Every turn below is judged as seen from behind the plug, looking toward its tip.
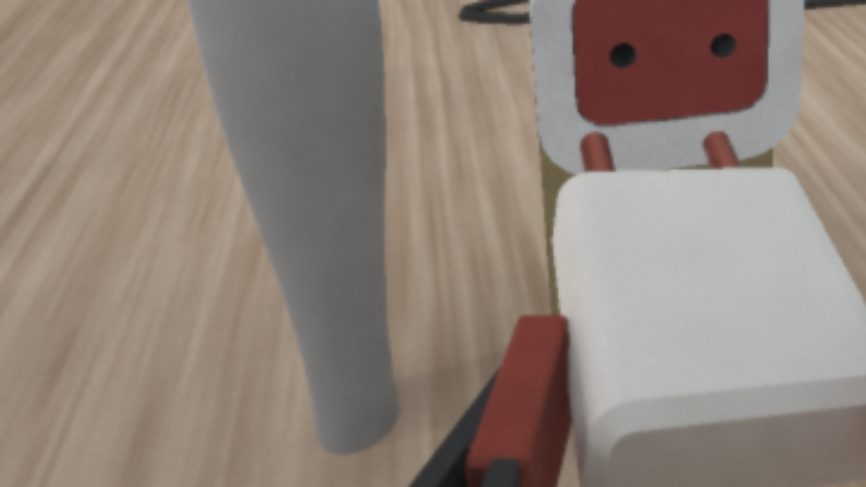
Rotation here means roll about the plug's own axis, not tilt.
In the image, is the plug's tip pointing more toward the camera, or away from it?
away
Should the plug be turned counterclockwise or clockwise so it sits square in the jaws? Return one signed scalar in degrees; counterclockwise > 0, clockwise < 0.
10
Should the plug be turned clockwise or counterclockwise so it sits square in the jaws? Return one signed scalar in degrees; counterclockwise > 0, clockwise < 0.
10
